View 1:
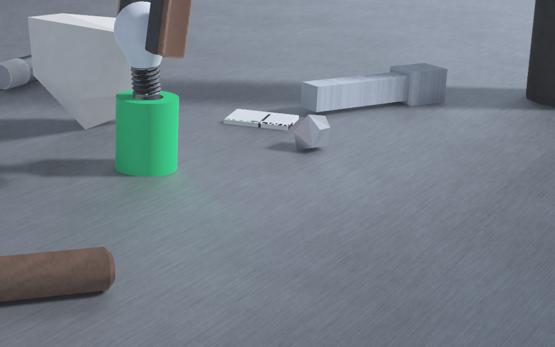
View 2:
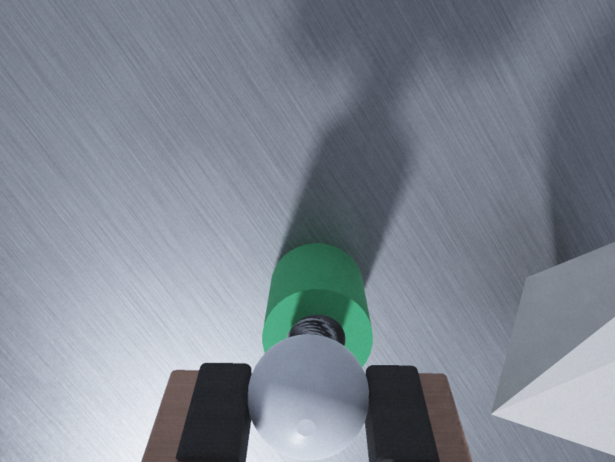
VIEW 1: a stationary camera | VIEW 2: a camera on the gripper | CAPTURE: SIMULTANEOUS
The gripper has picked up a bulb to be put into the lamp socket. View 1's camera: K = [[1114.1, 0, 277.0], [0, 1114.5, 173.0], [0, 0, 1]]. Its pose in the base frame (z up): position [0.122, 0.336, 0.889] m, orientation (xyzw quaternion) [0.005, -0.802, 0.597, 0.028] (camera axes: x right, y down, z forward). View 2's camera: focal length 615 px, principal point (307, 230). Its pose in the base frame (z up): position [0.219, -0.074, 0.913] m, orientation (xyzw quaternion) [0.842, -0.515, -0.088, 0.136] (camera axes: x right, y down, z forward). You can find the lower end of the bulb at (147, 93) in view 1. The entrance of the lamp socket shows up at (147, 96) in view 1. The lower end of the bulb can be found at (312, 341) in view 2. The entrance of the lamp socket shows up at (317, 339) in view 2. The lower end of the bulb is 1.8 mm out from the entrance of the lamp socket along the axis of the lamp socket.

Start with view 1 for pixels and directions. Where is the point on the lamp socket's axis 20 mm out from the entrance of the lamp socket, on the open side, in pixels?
(148, 47)
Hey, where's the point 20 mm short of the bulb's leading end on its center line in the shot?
(143, 44)
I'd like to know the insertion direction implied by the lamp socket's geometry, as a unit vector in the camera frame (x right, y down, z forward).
[-0.05, 0.96, 0.29]
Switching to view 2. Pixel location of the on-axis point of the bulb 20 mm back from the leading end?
(309, 381)
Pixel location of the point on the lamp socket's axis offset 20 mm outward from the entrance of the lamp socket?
(318, 388)
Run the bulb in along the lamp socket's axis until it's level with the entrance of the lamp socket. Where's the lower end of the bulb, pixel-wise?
(312, 337)
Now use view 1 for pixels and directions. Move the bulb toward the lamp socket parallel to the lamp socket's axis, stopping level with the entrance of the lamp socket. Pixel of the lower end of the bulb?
(147, 97)
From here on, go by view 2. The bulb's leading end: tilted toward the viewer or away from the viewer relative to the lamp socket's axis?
away
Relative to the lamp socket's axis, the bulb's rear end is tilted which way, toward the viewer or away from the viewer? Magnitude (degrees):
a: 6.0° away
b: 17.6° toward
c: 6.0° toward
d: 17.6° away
c
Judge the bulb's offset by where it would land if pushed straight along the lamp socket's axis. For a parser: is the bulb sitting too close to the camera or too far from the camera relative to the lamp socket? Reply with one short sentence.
It is too close to the camera.
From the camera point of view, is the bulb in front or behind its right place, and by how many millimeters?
In front, 0.7 mm
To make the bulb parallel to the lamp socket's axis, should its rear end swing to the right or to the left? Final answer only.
right
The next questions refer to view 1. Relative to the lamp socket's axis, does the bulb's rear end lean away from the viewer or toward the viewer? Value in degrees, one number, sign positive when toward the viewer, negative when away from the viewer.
3.8
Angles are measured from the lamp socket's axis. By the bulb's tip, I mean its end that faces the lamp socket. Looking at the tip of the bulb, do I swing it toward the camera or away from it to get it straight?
Toward
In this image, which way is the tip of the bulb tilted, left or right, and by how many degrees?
Right, 4.9 degrees
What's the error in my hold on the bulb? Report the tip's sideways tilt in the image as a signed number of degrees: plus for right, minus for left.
4.9°
